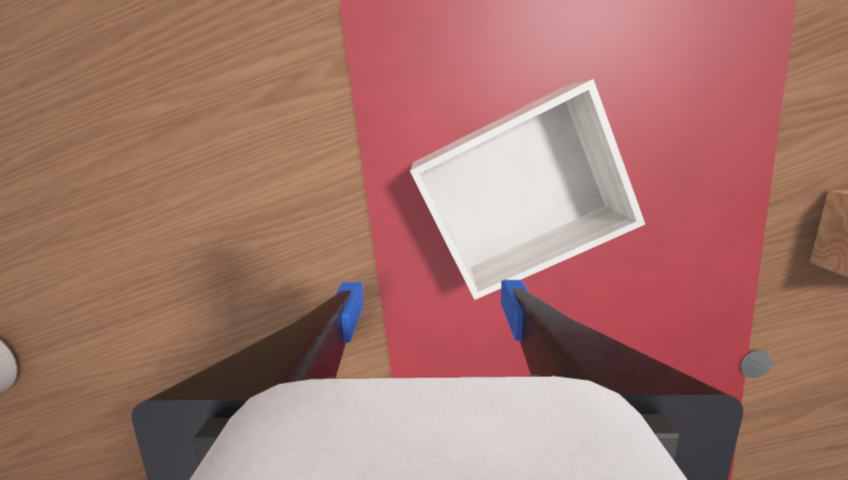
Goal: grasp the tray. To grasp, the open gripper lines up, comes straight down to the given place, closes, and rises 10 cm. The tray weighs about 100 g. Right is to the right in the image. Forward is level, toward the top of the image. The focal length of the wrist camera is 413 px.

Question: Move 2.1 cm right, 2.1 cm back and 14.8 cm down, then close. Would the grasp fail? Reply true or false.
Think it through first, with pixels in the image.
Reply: Open fingertips: (423, 238) and (493, 237)
Their height above the table: 1.3 cm
Way in: clear.
The fingers overlap it by 3.9 cm from their tips.
Width at the pads: 0.8 cm
Once gripped, the pads press on it head-on.
Weight: about 100 g
Center of mass: (518, 189), 5.8 cm horizontally from the middle of where it's gripped
The pads can hold that.
Answer: false
